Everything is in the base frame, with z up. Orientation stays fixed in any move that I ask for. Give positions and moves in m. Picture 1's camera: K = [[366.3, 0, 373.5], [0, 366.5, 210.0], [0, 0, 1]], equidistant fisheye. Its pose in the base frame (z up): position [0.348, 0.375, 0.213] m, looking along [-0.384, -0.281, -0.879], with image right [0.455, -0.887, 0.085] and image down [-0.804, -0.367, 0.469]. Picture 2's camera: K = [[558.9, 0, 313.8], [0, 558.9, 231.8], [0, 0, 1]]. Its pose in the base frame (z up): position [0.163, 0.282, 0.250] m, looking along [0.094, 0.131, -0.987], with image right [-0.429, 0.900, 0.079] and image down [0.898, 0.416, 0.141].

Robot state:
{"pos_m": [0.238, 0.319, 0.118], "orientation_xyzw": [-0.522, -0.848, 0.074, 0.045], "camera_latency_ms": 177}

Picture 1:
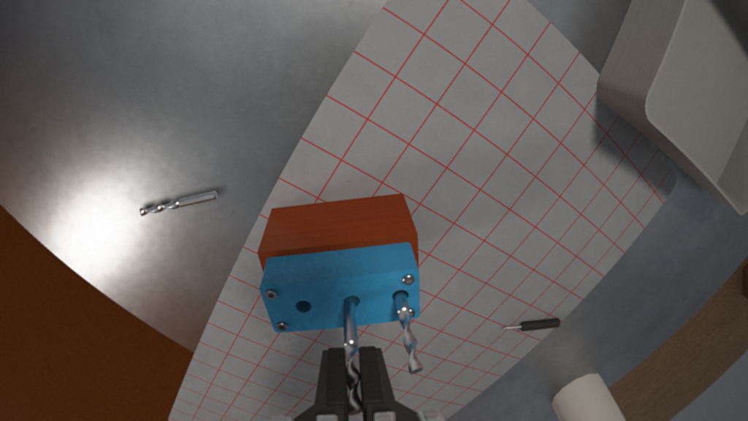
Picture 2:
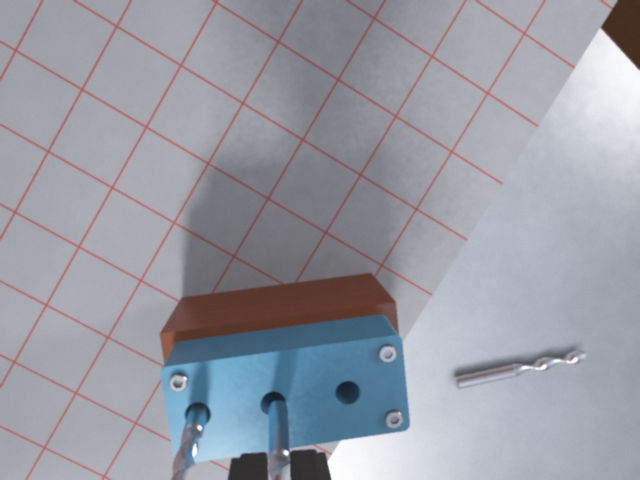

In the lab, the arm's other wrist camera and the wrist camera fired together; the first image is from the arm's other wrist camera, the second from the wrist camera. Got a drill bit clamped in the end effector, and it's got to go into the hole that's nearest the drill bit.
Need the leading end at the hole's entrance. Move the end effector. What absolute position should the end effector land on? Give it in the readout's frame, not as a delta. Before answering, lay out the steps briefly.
Now at [0.238, 0.319, 0.118]
Move by [0.000, -0.001, -0.003]
x: 0.238 + 0.000 = 0.238
y: 0.319 - 0.001 = 0.318
z: 0.118 - 0.003 = 0.115
So: [0.238, 0.318, 0.115]

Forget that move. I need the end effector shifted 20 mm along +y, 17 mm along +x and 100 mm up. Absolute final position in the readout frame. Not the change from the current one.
[0.255, 0.339, 0.218]

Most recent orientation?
[-0.522, -0.848, 0.074, 0.045]
